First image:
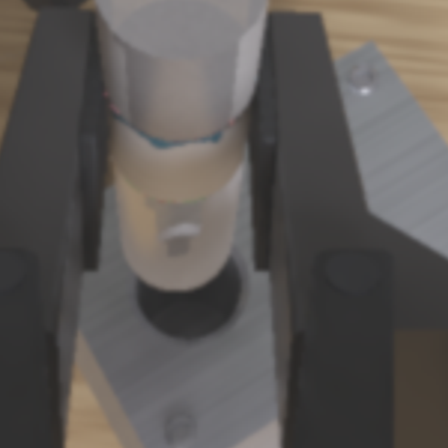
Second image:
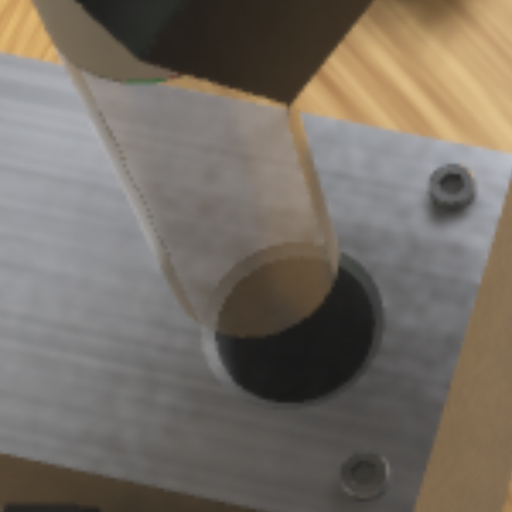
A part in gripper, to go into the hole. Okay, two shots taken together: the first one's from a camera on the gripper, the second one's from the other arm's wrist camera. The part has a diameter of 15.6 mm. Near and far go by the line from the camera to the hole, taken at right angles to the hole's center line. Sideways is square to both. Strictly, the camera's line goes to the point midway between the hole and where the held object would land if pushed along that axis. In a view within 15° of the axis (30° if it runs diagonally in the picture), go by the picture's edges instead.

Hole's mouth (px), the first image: [188, 283]
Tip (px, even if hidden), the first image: [177, 236]
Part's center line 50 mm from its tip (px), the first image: [179, 112]
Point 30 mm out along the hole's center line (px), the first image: [188, 217]
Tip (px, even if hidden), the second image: [255, 265]
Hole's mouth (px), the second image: [293, 324]
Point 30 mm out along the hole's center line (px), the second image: [226, 187]
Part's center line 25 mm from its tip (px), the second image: [199, 119]
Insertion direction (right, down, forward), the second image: [0.02, 0.37, 0.93]
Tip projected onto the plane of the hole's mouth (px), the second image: [293, 343]
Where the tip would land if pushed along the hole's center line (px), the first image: [178, 275]
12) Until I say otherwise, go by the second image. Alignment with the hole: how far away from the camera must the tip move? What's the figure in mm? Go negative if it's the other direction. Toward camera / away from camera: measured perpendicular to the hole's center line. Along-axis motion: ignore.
1.9
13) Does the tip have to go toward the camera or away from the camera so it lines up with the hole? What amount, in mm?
Away, 1.9 mm
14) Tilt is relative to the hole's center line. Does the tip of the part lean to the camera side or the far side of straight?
It leans to the camera side, by 2°.
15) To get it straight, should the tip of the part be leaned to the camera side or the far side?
Lean it 2° to the far side.
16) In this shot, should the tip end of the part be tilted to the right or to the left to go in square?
It should be tilted to the right.
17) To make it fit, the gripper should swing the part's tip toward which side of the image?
Right
